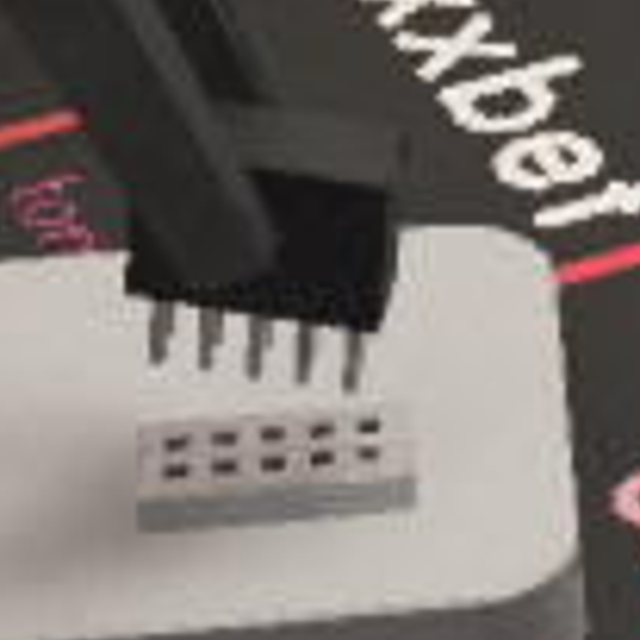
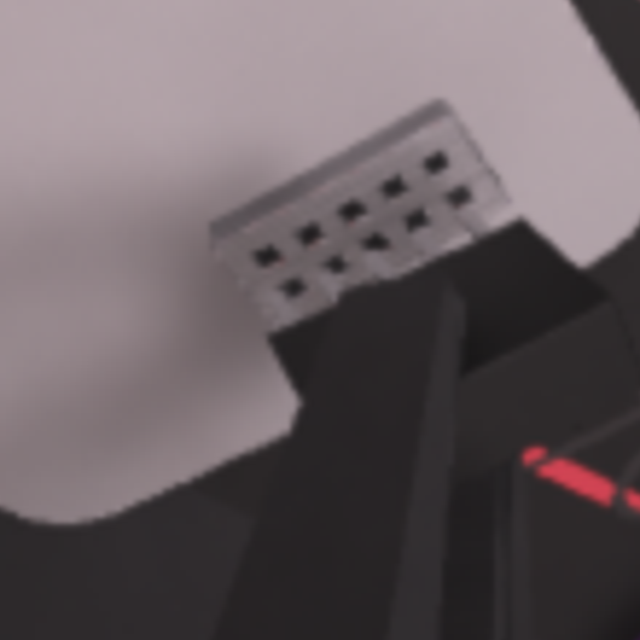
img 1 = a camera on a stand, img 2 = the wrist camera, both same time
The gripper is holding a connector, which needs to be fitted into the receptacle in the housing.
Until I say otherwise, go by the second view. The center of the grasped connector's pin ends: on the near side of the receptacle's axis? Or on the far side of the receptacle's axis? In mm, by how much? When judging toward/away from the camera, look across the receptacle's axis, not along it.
near side, 0.8 mm
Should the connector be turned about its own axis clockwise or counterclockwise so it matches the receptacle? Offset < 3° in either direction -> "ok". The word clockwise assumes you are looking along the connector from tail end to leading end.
counterclockwise
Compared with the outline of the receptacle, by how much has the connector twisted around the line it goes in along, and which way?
Clockwise, 11°.
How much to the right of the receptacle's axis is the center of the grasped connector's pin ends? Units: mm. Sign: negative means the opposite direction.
-0.4
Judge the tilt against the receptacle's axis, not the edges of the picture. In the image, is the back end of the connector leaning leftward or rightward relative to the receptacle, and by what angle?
Rightward, 9°
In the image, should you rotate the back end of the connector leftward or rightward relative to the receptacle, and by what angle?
Leftward, 9°
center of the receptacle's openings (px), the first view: [273, 447]
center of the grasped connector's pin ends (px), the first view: [258, 360]
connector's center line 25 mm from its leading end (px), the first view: [268, 159]
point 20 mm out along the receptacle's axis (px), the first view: [250, 291]
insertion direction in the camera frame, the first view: [0.00, 0.78, 0.63]
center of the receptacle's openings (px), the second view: [364, 229]
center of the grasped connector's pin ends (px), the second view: [379, 276]
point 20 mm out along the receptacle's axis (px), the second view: [408, 331]
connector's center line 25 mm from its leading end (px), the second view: [483, 401]
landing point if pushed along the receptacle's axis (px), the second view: [358, 224]
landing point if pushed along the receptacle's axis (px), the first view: [270, 442]
